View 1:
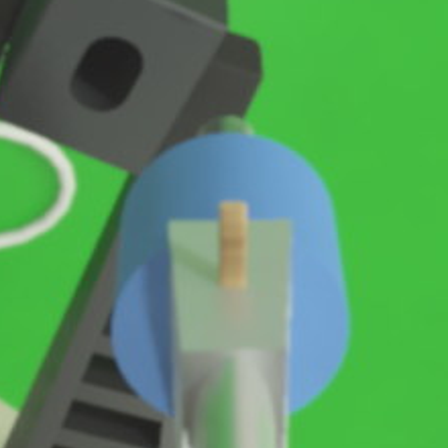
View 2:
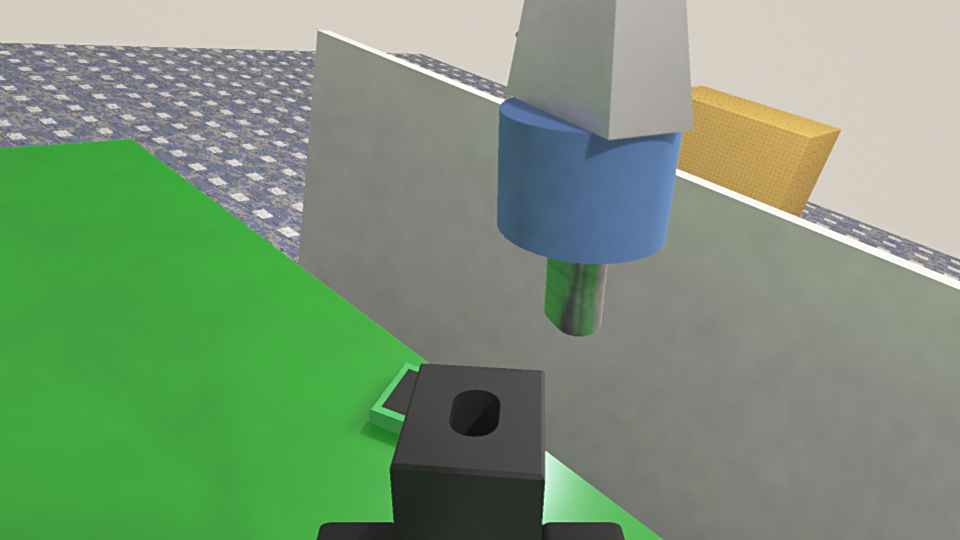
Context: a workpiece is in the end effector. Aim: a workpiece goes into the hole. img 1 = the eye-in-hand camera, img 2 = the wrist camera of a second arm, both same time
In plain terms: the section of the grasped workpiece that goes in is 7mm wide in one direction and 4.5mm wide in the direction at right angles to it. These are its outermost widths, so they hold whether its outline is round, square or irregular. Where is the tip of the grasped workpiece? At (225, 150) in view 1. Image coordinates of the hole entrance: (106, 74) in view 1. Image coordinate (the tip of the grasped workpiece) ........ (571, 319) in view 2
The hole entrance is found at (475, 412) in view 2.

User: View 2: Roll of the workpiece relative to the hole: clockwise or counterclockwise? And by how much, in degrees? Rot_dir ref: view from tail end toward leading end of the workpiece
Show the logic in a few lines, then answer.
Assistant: Across its leading end, its midline runs from (551, 323) to (590, 315)
Matched to the hole, that would run from (549, 318) to (593, 320)
So it's rolled about 27° counterclockwise
Final answer: 27° counterclockwise

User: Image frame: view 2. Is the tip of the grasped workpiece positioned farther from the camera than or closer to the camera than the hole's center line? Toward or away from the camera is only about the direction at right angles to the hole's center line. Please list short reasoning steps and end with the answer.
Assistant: View 2: leading end at (571, 319), hole at (475, 412)
View 1: leading end at (225, 150), hole at (106, 74)
Let g be the gap along the axis, d the offset away from view 2's camera, and s the offset to the right in view 2
s ≈ 9.6 mm
In view 2 it looks 9.5 mm out along the axis: 0.77 g + 0.63 d - 0.06 s = 9.5
In view 1 it looks 4.9 mm out along the axis: 0.51 g - 0.81 d + 0.27 s = 4.9
Solving: g = 10.2 mm, d = 3.6 mm
Final answer: farther

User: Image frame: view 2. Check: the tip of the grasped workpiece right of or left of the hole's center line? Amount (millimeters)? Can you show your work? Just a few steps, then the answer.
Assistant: Leading end at (571, 319), hole at (475, 412)
Gap along the axis ≈ 10.1 mm
Pushed straight in, it lands at (564, 397)
Its miss has a component of 88.6 px right
Scale that way ≈ 9.2 px/mm
Offset = 88.6 / 9.2 = 9.6 mm
Final answer: 9.6 mm right
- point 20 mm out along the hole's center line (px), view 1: (88, 213)
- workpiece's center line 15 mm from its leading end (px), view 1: (228, 269)
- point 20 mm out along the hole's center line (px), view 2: (476, 241)
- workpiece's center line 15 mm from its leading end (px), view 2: (582, 180)
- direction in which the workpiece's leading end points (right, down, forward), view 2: [0.00, 0.89, 0.45]
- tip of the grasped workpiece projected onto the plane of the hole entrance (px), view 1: (223, 86)

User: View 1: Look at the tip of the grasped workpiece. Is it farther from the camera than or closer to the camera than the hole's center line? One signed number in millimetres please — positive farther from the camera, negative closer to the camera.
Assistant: 0.7
